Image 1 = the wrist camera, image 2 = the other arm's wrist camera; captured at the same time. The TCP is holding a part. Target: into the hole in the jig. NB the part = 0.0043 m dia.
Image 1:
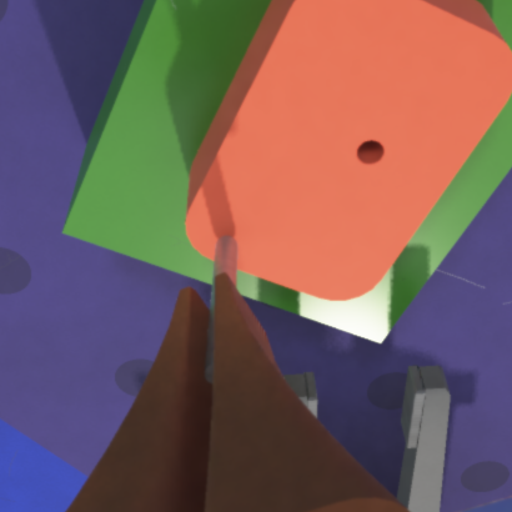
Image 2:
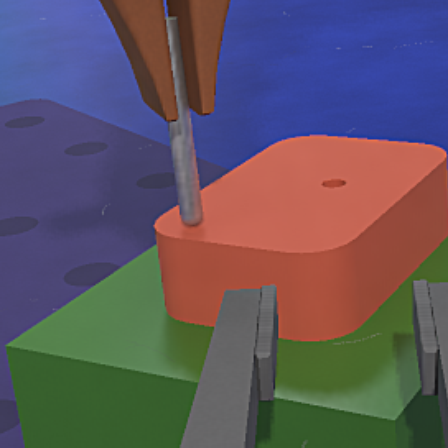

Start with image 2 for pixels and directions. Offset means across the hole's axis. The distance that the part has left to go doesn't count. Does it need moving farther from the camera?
Yes.
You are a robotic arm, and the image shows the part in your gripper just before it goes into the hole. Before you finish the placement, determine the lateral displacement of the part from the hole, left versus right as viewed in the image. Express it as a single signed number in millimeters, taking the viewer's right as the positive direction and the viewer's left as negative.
-27.6 mm
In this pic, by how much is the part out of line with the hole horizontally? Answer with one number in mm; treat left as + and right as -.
+27.6 mm
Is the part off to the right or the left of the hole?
It's off to the left.
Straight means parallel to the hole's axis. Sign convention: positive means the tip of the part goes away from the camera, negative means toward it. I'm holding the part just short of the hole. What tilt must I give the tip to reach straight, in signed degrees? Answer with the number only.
4.6
